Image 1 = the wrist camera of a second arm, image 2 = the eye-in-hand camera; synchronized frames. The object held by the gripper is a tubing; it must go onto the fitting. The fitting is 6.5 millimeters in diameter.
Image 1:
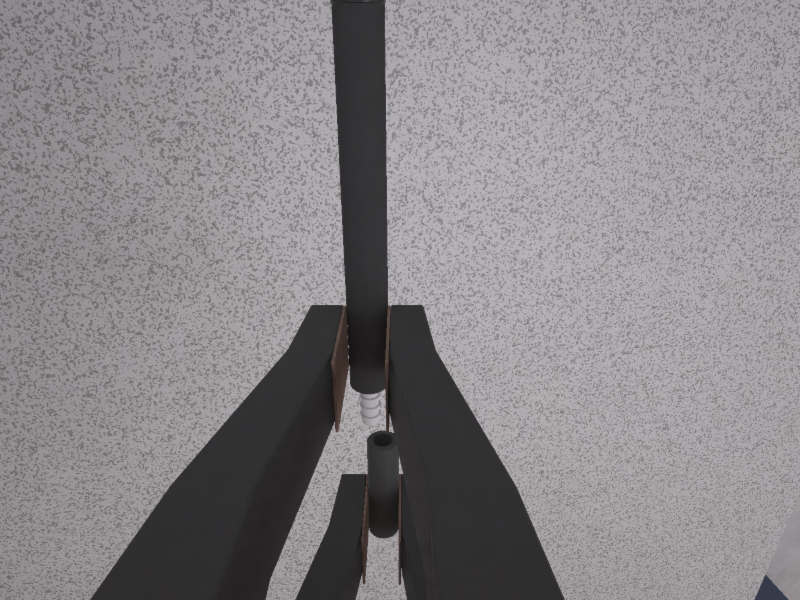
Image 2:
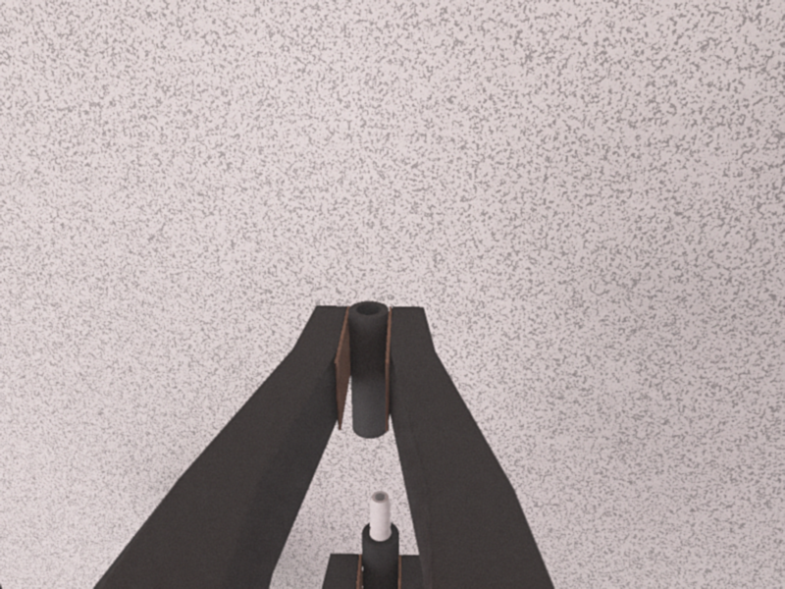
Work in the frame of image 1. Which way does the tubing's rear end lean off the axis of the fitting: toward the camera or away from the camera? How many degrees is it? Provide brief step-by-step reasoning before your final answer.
Leading end at [382, 440]
30 mm back along its center line: [383, 506]
If it were straight, that would be at [383, 503]
The difference has a component of 2.9 px toward the camera
At about 2.13 px/mm, that's 2.9 / 2.13 = 1.4 mm
Its rear end leans asin(1.4 / 30) = 3° that way, so its leading end points away from the camera
=> Toward, 3°

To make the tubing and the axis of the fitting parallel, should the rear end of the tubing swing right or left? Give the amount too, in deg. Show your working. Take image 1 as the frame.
Leading end at [382, 440]
30 mm back along its center line: [383, 506]
If it were straight, that would be at [383, 503]
The difference has a component of 0.4 px left
At about 2.72 px/mm, that's 0.4 / 2.72 = 0.1 mm
Its rear end leans asin(0.1 / 30) = 0° that way
=> 0°

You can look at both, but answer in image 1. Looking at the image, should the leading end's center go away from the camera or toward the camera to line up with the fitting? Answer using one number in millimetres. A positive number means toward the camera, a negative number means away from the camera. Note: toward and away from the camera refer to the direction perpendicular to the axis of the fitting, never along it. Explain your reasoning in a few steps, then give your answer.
Image 1: leading end at [382, 440], fitting at [370, 420]
Image 2: leading end at [370, 427], fitting at [380, 496]
Let g be the gap along the axis, d the offset away from image 1's camera, and s the offset to the right in image 1
s ≈ 3.8 mm
In image 1 it looks 6.7 mm out along the axis: 0.78 g - 0.63 d + 0.01 s = 6.7
In image 2 it looks 19.8 mm out along the axis: 0.74 g + 0.67 d + 0.07 s = 19.8
Solving: g = 17.0 mm, d = 10.4 mm
=> 10.4
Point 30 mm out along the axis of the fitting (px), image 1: [372, 491]
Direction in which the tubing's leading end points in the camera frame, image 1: [0.00, -0.91, -0.41]
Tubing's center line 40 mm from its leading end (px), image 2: [368, 309]
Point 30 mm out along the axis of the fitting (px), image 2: [379, 411]
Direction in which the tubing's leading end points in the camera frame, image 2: [0.00, 0.91, 0.41]
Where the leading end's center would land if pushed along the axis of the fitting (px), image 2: [371, 472]
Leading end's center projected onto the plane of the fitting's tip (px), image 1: [382, 399]
